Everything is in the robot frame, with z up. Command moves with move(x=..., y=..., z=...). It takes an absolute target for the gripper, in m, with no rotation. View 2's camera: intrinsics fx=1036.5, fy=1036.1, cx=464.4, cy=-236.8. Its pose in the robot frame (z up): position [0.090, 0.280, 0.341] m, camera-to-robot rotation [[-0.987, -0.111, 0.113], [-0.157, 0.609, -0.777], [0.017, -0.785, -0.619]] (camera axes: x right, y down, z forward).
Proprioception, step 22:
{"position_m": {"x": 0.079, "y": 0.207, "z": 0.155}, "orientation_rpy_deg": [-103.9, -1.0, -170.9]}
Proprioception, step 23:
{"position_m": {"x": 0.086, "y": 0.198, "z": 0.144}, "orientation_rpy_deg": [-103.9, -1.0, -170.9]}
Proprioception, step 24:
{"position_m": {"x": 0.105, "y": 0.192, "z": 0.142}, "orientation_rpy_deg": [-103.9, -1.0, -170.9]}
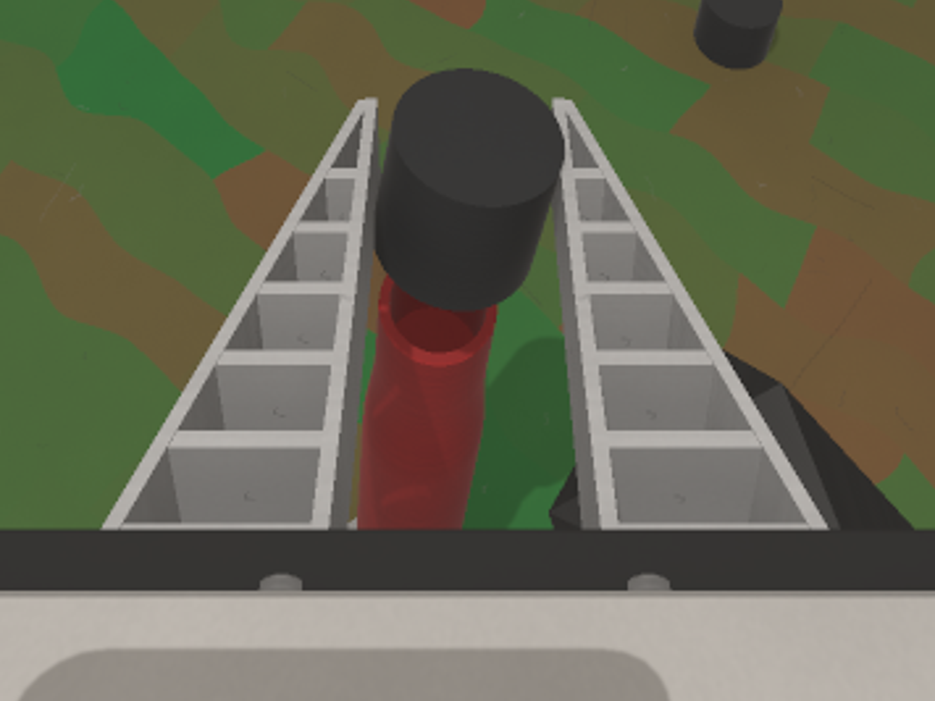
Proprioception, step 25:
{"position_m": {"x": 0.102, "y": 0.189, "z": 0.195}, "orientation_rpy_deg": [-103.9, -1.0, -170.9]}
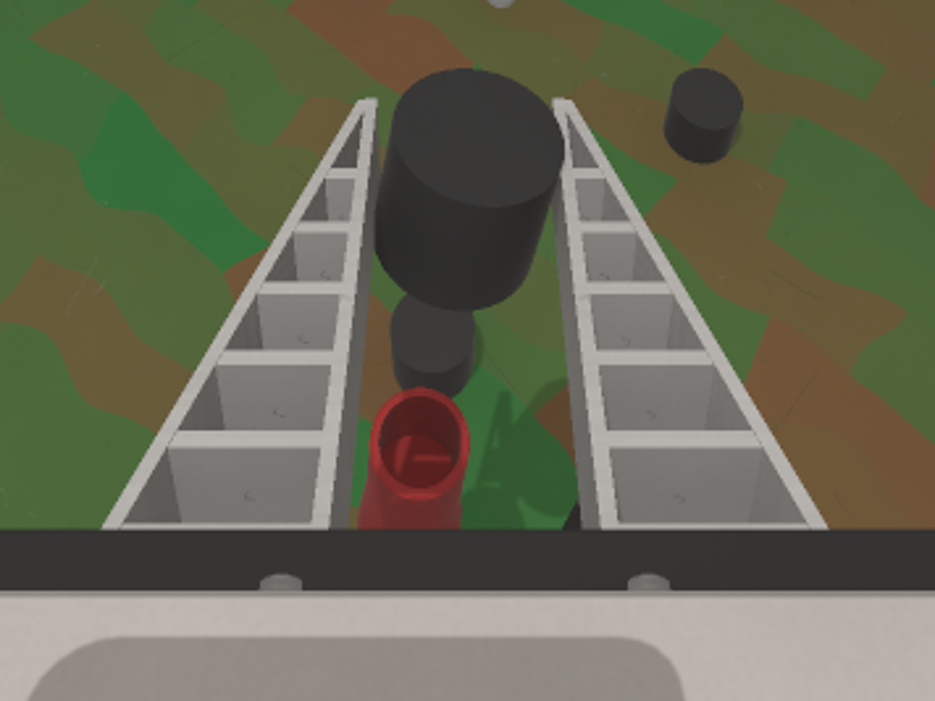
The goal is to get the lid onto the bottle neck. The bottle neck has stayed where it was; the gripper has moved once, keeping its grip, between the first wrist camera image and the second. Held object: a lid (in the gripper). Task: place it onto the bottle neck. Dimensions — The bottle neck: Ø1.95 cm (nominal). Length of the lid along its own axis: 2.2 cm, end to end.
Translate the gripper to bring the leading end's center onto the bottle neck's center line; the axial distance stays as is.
move(x=0.103, y=0.189, z=0.195)

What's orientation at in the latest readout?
[-103.9, -1.0, -170.9]

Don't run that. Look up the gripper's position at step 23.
{"x": 0.086, "y": 0.198, "z": 0.144}
